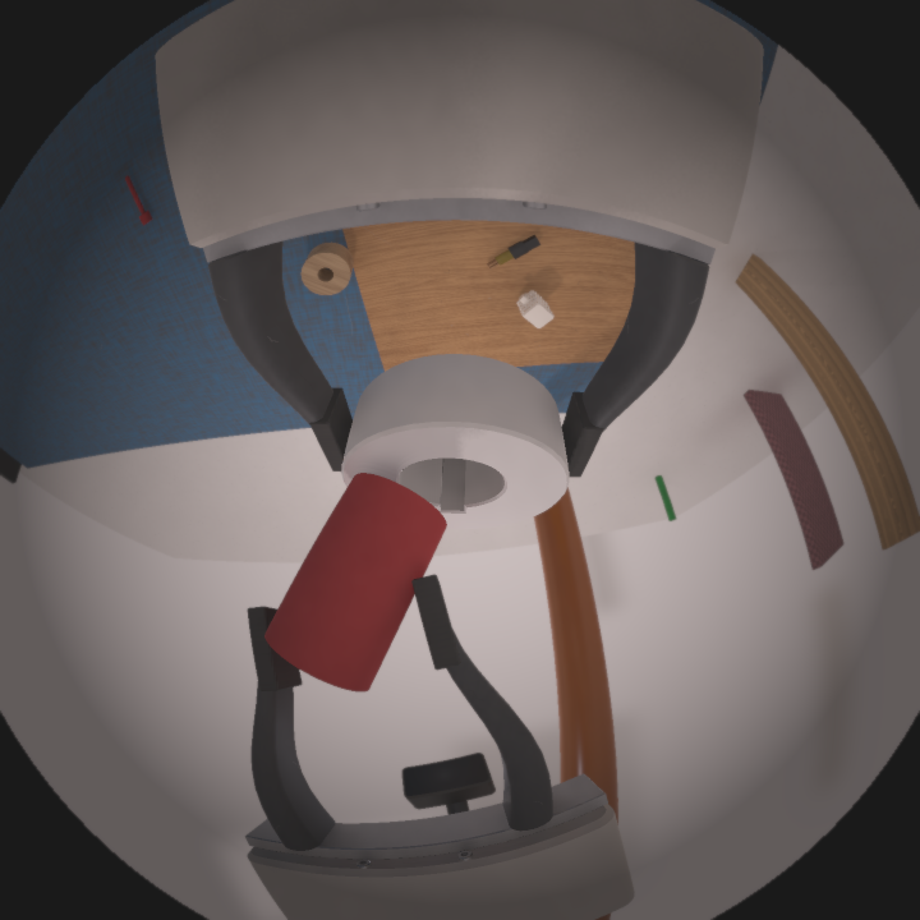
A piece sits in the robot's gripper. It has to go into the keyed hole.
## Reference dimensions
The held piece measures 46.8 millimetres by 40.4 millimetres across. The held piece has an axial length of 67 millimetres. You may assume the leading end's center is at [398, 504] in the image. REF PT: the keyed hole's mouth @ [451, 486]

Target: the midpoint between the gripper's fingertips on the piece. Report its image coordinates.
[342, 599]

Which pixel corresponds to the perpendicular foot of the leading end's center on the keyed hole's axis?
[450, 504]

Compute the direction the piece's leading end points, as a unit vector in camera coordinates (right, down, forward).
[0.38, -0.78, 0.49]

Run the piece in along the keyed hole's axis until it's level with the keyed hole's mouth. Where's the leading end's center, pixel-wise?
[400, 487]

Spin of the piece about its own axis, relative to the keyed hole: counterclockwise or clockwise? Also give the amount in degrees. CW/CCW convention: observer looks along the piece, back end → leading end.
0°

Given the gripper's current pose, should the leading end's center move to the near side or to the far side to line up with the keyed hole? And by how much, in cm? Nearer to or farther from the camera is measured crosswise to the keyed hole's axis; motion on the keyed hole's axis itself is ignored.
0.46 cm to the near side

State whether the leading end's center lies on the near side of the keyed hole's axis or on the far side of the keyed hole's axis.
far side

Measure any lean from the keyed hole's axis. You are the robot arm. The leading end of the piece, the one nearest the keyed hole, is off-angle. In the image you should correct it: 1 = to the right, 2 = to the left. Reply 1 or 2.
2

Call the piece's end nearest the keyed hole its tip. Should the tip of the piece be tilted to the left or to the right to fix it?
The tip should be tilted to the left.
